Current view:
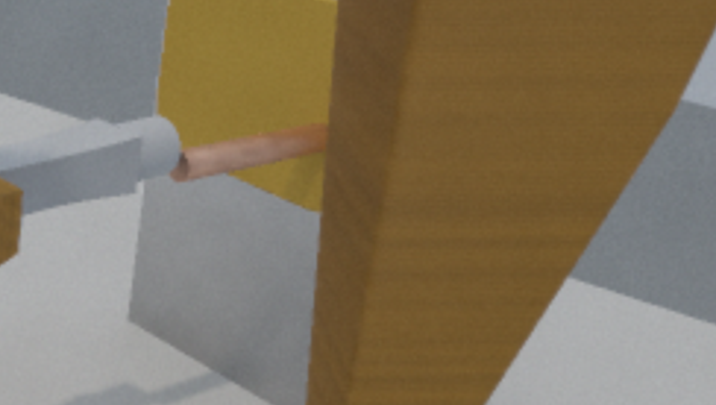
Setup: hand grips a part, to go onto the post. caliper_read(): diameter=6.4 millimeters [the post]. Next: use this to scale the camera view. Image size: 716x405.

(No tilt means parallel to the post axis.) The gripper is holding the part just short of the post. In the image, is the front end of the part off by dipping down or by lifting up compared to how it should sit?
up

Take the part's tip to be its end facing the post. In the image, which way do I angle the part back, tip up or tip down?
Tip down

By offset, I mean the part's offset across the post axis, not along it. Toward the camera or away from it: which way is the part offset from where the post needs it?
Away

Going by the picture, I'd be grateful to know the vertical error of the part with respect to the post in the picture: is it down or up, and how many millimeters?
Up, 5 mm

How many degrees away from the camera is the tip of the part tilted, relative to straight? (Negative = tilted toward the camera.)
3.8°
